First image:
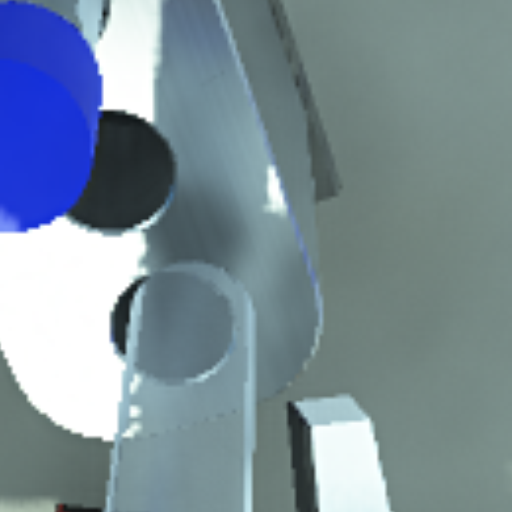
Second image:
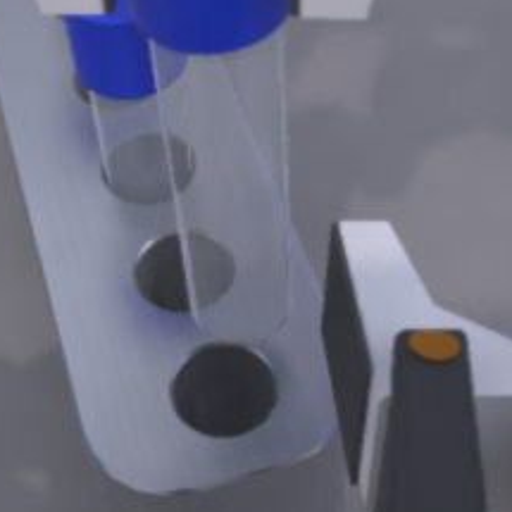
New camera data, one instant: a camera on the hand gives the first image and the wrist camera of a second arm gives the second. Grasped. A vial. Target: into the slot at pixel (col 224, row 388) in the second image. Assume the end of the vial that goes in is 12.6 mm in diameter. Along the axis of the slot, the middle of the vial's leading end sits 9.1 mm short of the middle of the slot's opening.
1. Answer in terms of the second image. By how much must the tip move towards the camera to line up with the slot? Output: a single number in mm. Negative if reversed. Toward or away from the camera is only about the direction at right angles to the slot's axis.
+6.5
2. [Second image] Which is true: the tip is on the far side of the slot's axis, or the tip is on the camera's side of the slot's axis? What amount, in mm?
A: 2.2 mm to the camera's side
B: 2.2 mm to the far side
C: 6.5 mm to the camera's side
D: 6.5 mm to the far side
D
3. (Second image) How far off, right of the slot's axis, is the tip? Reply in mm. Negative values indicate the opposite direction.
+3.1
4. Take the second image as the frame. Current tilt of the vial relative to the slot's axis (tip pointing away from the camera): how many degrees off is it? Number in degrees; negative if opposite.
-0.6
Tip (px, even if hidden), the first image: (192, 313)
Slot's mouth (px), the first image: (172, 329)
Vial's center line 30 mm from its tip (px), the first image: (181, 471)
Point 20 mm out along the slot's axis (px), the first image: (167, 426)
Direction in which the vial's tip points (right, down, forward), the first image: [0.03, -0.58, 0.81]
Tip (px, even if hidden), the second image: (241, 304)
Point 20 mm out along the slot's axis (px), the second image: (215, 303)
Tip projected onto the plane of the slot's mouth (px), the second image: (244, 342)
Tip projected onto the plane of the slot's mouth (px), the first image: (194, 272)
